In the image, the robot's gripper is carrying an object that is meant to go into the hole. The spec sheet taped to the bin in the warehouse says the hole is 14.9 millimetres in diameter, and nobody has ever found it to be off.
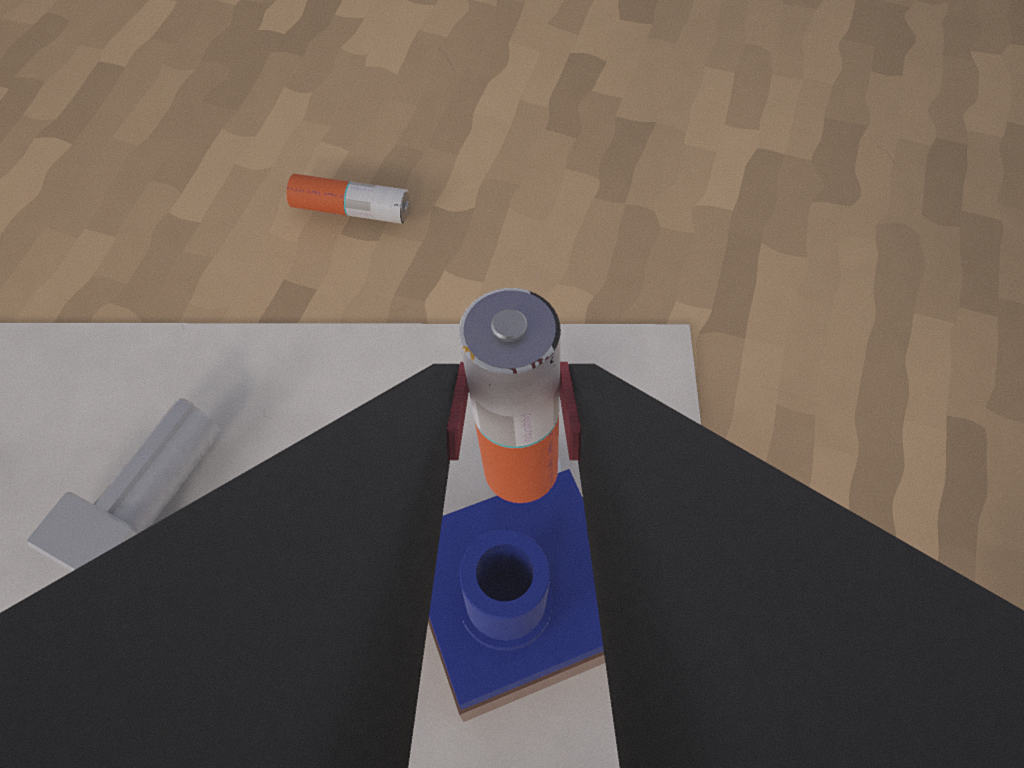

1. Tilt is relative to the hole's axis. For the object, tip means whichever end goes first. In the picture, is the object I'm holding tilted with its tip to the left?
No
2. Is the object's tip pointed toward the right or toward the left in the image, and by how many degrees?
Toward the right, 2°
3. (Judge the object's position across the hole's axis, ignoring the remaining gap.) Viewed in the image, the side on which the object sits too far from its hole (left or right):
Right
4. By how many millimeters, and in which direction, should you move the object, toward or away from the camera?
4 mm toward the camera
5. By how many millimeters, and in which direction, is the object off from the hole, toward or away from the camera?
4 mm away from the camera
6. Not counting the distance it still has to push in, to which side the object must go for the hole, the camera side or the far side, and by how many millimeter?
To the camera side, 4 mm.
